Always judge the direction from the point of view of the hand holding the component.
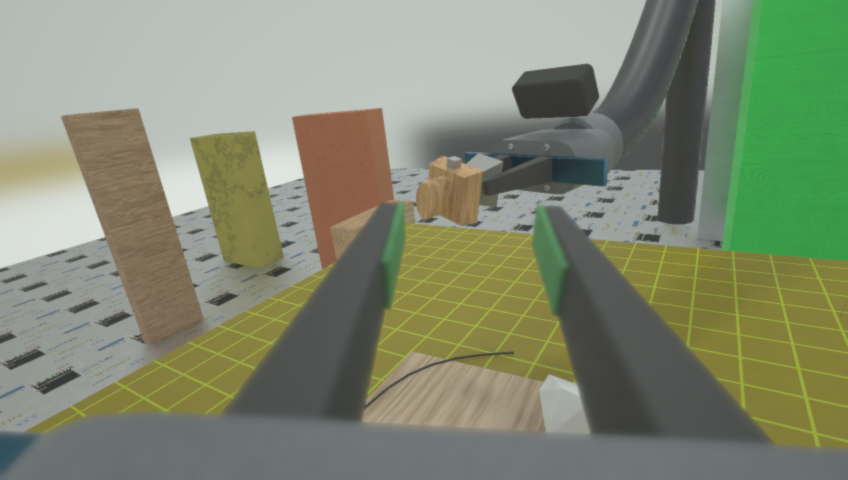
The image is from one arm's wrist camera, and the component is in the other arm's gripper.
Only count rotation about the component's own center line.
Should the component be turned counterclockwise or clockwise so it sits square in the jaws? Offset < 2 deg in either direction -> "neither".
clockwise
